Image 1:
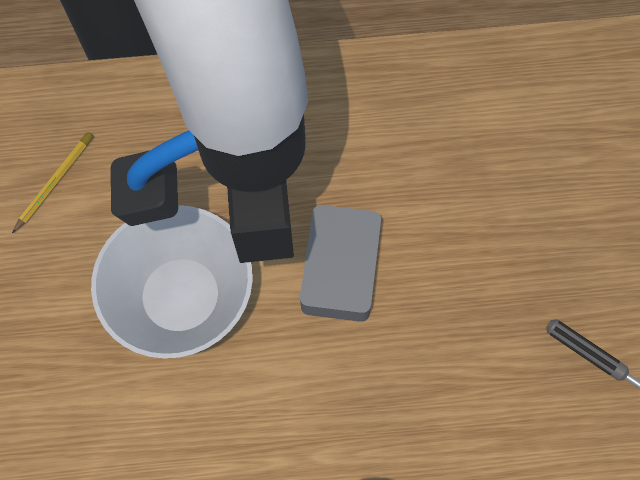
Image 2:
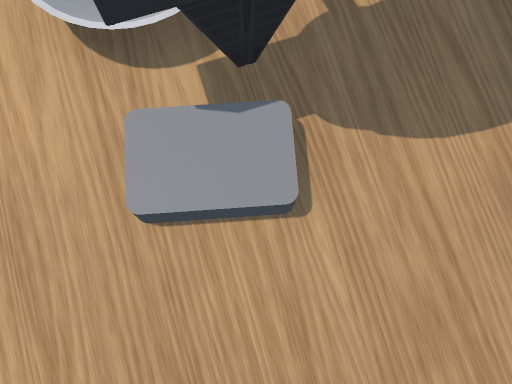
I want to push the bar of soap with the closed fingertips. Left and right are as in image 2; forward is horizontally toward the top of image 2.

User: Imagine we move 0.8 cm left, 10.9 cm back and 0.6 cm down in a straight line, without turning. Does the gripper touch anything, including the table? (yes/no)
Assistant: yes
